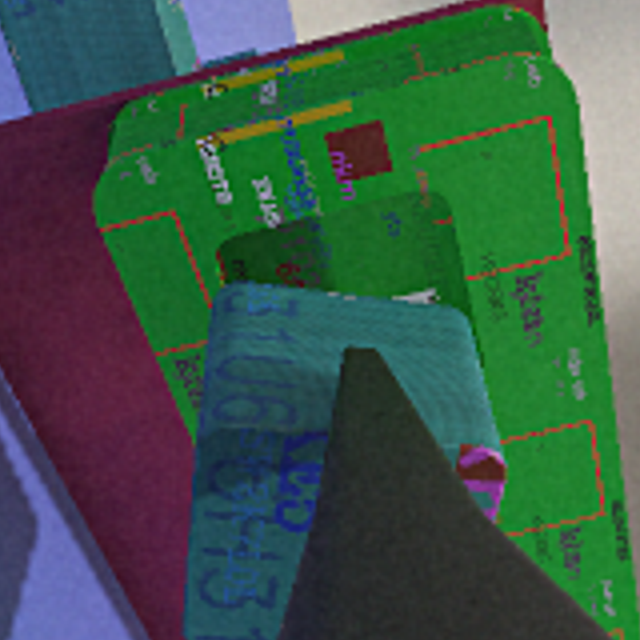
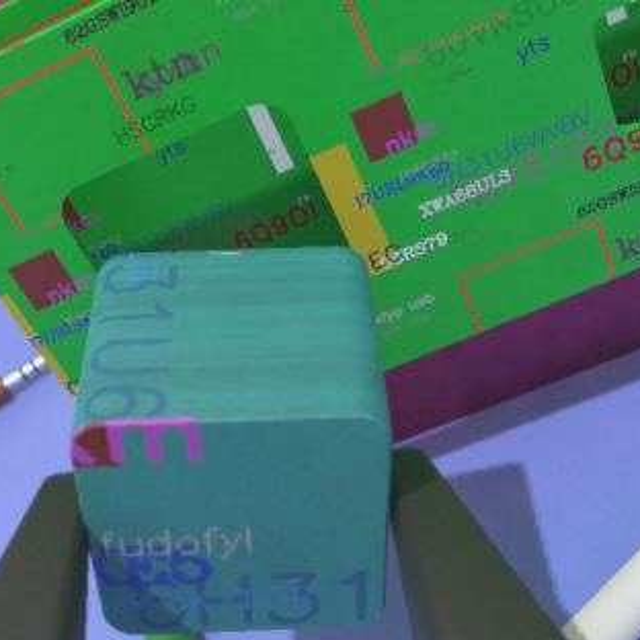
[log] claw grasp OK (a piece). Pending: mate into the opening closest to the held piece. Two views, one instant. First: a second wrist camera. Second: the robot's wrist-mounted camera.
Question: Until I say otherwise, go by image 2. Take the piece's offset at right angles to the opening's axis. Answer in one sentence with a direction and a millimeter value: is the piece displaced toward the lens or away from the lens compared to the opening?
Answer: It is displaced 4.7 mm away from the lens.

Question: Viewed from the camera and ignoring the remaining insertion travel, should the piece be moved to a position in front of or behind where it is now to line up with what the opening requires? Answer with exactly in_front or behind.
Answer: in_front

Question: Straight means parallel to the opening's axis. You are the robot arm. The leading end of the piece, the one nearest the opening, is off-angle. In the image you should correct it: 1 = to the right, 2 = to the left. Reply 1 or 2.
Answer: 2

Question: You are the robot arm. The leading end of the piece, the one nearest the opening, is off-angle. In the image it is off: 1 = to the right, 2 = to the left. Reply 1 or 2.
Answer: 1

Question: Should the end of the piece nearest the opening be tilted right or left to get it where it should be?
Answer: left

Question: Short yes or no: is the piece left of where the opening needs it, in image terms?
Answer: No

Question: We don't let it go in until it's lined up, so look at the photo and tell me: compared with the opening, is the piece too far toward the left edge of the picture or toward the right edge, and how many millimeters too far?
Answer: Toward the right edge, 1.7 mm

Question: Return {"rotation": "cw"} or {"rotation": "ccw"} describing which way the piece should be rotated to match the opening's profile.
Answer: {"rotation": "ccw"}
